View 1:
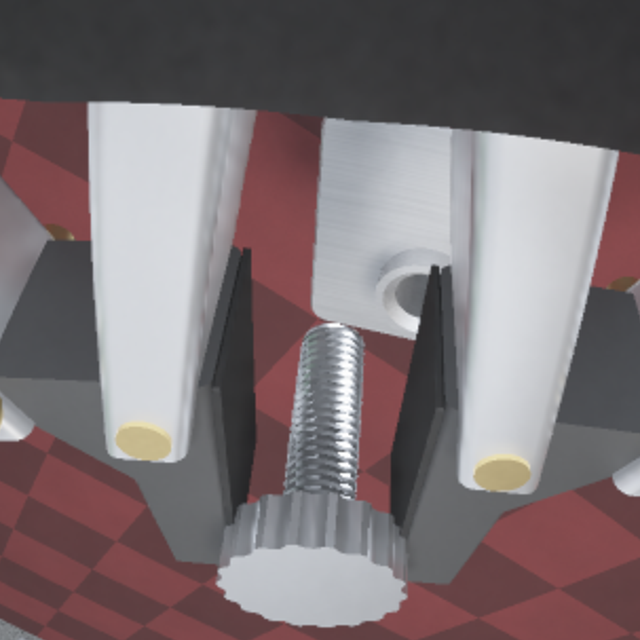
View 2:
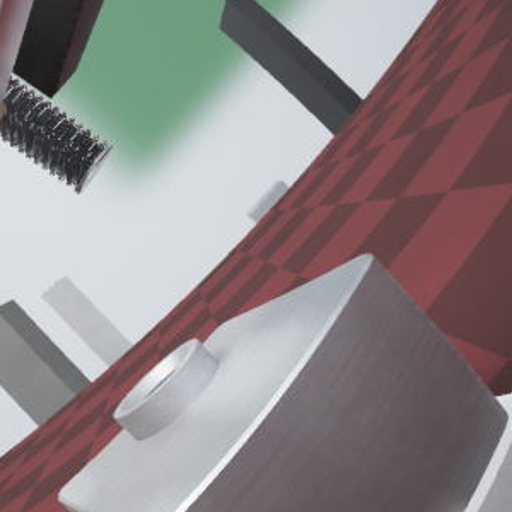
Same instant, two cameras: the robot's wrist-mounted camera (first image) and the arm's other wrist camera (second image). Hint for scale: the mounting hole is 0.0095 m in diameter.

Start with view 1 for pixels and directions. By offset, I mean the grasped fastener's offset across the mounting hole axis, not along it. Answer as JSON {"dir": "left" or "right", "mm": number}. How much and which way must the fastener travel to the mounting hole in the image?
{"dir": "right", "mm": 10}

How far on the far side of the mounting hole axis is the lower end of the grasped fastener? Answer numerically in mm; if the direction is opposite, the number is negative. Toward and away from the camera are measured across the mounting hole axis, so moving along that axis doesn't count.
-12

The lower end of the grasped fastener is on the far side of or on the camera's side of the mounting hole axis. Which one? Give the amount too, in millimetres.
camera's side, 12 mm

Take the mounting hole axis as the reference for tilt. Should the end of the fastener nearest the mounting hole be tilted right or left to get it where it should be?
right

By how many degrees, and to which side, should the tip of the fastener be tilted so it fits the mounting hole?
10° to the right
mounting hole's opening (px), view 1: (422, 304)
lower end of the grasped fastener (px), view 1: (333, 343)
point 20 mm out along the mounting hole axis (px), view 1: (399, 393)
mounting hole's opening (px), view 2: (155, 378)
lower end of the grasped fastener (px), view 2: (96, 170)
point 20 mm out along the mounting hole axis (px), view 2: (58, 277)
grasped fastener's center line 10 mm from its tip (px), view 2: (33, 126)
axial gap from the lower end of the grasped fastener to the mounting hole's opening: 26 mm
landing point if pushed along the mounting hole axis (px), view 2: (238, 314)
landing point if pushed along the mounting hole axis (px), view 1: (375, 226)
